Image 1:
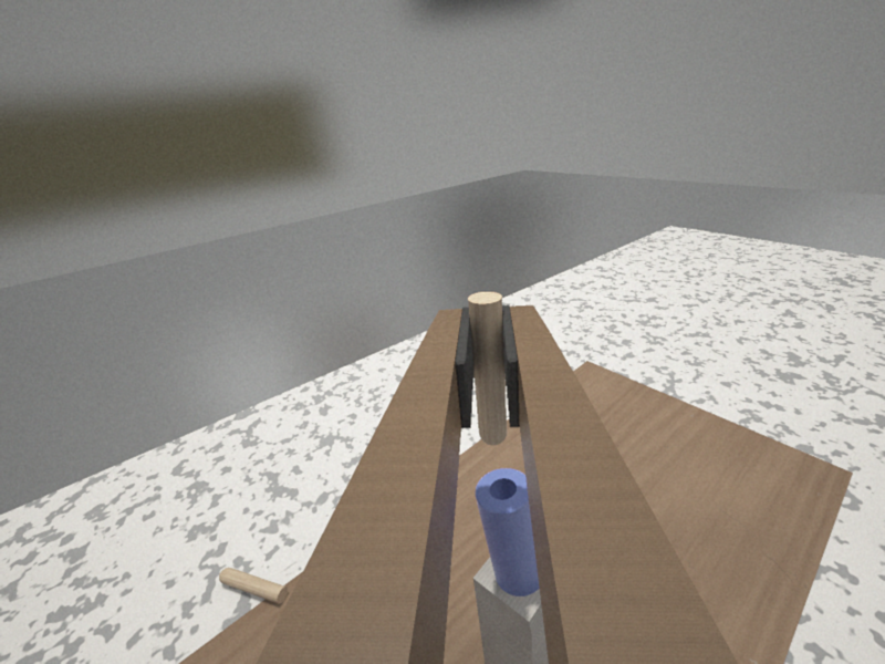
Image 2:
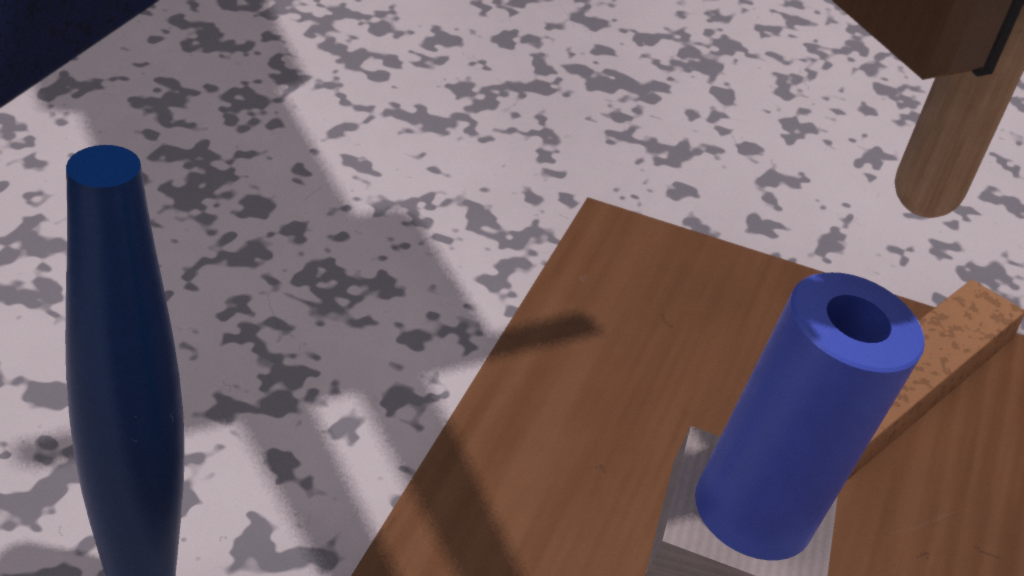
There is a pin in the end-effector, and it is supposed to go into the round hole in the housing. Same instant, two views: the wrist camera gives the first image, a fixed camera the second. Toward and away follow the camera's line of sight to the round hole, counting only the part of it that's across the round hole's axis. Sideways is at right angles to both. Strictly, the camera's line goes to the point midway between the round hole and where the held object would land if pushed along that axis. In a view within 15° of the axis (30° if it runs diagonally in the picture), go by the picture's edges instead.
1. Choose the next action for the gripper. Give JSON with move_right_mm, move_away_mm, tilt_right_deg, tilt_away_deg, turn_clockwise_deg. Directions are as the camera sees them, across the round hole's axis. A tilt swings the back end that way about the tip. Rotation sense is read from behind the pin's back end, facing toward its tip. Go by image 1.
{"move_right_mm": 0.0, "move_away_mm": -0.1, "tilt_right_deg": -6, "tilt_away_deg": 1, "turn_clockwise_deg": 0}

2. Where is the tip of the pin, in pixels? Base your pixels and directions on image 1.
[493, 441]

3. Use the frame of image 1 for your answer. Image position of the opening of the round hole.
[503, 488]

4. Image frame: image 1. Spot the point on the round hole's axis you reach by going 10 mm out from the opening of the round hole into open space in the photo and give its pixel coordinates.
[498, 465]

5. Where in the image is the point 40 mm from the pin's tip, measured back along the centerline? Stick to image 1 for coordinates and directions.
[486, 322]

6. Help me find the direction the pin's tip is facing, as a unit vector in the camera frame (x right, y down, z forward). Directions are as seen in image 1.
[0.08, 0.91, 0.41]

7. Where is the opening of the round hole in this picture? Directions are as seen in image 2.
[858, 318]

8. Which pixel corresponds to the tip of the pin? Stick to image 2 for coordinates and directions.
[920, 208]

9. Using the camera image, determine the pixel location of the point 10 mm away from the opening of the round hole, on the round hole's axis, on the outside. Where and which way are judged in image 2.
[889, 263]

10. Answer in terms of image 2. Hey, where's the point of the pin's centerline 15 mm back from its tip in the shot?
[961, 112]

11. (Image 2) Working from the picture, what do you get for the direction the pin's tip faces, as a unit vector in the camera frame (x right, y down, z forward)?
[-0.13, 0.70, 0.70]

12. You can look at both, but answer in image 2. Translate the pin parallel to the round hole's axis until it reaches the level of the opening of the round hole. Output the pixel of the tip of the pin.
[859, 319]

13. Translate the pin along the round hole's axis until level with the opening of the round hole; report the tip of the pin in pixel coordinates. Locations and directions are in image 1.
[503, 488]

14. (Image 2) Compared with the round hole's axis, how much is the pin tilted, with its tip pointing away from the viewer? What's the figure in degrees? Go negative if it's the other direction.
5
